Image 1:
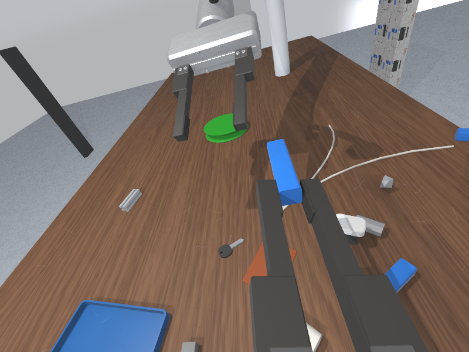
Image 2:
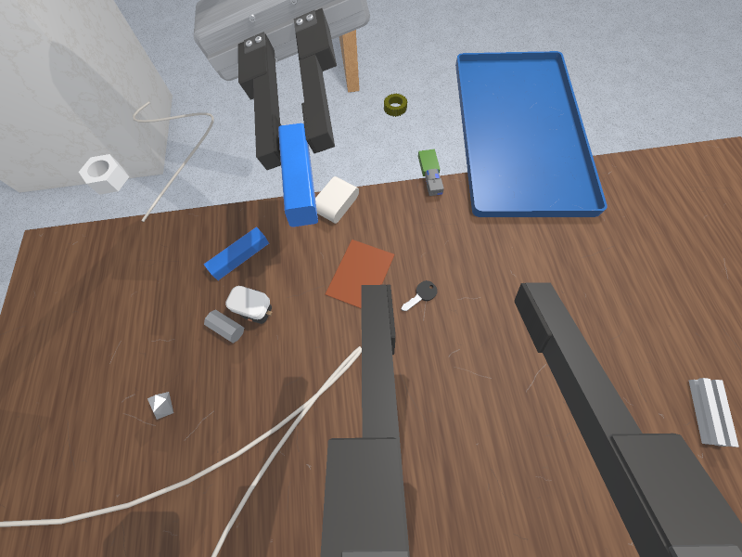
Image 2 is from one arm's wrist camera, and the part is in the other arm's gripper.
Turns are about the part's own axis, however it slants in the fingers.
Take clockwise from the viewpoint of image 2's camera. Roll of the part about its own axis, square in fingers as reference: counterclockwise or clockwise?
clockwise

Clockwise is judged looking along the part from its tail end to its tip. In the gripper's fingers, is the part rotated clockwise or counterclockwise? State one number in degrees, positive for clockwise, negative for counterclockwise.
-14.9

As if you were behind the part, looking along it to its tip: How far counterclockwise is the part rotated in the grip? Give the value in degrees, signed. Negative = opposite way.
+14.9

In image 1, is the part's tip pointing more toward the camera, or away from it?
away
